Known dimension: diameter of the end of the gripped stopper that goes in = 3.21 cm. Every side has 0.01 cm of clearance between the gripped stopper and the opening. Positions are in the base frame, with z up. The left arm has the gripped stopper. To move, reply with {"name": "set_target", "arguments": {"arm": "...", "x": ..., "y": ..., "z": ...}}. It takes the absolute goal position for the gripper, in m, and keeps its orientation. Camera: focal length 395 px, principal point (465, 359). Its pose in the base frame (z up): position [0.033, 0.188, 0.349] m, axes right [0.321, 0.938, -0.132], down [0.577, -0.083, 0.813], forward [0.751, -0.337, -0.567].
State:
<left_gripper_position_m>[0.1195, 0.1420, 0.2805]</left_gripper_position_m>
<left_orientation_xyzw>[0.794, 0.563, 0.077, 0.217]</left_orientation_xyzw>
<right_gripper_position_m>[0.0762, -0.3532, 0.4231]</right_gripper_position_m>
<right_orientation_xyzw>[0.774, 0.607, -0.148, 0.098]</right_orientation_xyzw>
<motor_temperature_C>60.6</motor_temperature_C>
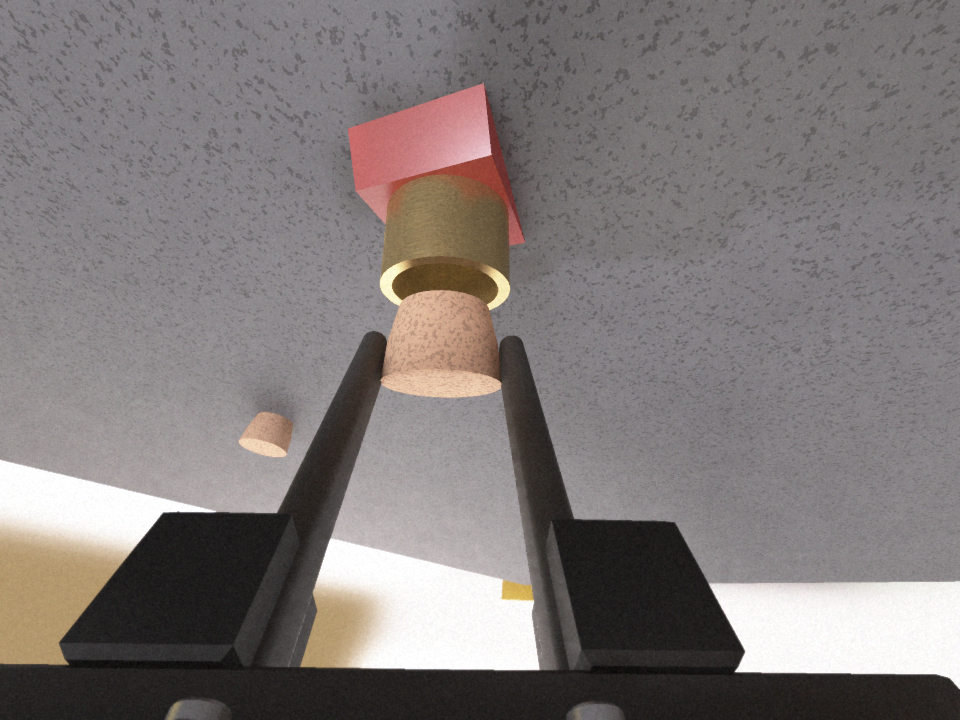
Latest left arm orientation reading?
[0.794, 0.563, 0.077, 0.217]
